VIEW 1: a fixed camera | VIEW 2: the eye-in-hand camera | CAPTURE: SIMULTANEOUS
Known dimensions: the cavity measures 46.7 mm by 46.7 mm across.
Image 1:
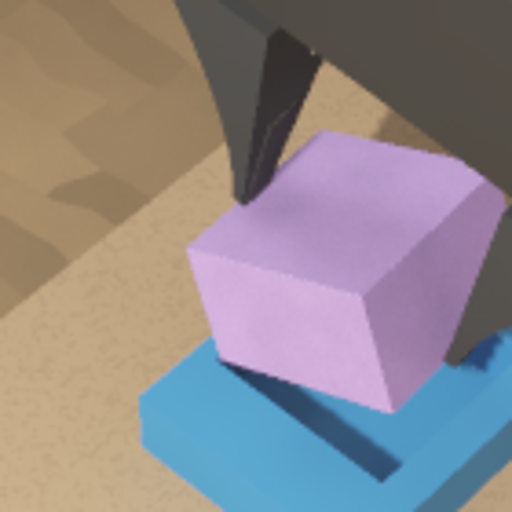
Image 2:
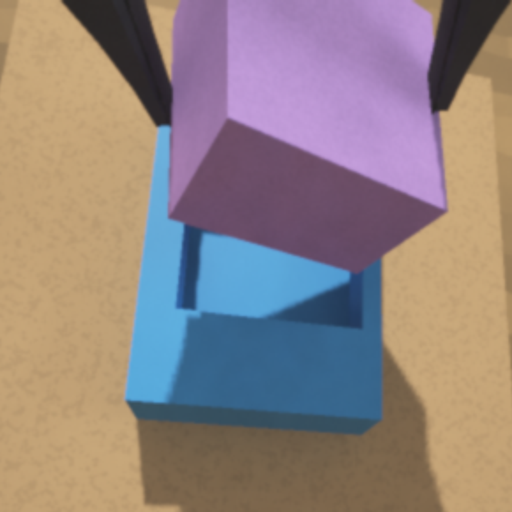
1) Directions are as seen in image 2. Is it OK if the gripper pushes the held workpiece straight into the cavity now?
No. Swing the held workpiece's back end 22° to the left, pivoting on its bottom. Roll it 4° clockwise, as seen from its back end. Shift the held workpiece 4 mm to the right and 6 mm nearer to the camera. Then push it straight in.
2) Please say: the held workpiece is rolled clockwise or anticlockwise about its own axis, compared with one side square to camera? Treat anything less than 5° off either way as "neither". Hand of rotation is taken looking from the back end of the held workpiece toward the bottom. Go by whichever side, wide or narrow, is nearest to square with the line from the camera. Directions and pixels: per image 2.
anticlockwise
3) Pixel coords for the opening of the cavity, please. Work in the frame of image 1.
(369, 356)
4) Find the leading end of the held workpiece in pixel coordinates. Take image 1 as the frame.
(370, 322)
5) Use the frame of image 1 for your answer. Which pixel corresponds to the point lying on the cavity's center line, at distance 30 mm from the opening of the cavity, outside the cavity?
(377, 266)
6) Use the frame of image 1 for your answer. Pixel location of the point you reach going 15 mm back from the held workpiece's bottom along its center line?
(355, 263)
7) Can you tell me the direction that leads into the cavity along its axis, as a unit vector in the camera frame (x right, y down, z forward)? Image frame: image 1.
[0.03, 0.65, 0.76]
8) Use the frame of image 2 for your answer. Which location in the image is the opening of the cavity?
(276, 236)
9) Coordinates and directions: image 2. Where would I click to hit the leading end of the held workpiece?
(271, 156)
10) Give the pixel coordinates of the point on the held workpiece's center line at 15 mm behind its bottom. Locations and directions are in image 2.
(306, 110)
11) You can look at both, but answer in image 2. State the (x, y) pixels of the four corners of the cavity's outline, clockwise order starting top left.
(192, 145), (363, 174), (362, 329), (175, 308)
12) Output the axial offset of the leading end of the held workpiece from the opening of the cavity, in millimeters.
21
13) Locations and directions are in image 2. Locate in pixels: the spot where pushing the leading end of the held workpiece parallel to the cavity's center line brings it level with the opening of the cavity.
(262, 214)
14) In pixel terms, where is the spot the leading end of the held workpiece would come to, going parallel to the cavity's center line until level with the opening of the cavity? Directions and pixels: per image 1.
(365, 382)
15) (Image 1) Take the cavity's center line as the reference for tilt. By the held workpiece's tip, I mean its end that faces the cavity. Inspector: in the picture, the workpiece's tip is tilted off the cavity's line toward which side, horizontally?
Right
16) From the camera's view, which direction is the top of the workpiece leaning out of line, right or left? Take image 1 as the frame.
Left
